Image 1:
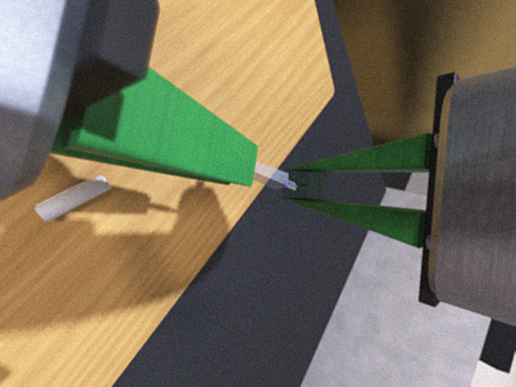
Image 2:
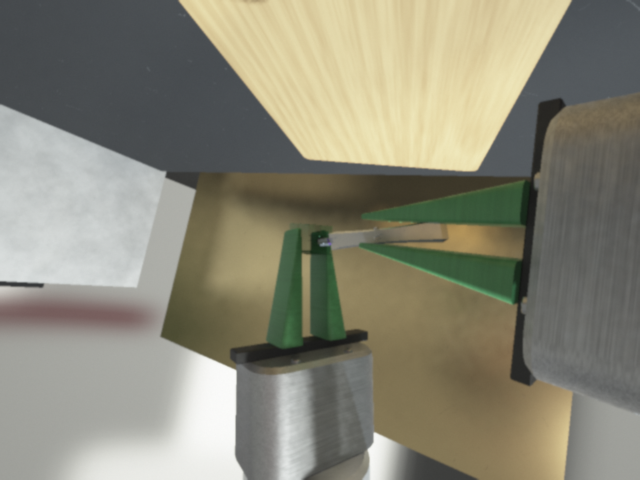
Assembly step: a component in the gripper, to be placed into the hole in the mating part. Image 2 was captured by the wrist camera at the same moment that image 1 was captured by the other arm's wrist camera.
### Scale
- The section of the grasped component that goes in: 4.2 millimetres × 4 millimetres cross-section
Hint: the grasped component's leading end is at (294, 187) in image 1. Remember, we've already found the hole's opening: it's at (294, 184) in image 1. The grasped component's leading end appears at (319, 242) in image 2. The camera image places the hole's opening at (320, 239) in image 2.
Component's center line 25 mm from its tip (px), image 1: (260, 173)
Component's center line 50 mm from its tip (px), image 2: (401, 234)
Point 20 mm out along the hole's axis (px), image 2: (341, 242)
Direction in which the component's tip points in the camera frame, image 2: [-0.73, 0.08, 0.68]
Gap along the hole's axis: 1.8 mm
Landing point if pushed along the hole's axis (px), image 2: (318, 241)
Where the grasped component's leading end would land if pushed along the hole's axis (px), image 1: (296, 187)

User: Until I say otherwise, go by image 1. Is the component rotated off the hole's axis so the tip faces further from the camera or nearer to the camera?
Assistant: Nearer

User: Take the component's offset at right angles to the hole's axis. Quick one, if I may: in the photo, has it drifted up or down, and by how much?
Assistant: Down, 1.4 mm

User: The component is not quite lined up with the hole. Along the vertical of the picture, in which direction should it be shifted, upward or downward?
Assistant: Upward

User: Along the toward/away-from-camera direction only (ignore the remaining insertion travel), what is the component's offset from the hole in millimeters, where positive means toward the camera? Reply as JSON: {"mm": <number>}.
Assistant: {"mm": 1.2}

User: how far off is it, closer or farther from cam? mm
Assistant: closer, 1.2 mm

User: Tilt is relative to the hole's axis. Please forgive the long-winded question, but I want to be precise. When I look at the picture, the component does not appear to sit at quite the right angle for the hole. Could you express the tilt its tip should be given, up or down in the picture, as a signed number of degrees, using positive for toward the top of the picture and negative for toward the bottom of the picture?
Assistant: +13°

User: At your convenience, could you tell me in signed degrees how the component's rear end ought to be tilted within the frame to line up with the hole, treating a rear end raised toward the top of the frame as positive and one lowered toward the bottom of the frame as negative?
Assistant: -13°

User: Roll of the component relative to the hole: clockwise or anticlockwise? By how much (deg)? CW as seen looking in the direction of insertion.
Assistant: Hard to tell from this view: probably between 7° clockwise and 25° anticlockwise. A closer look or another angle would help.
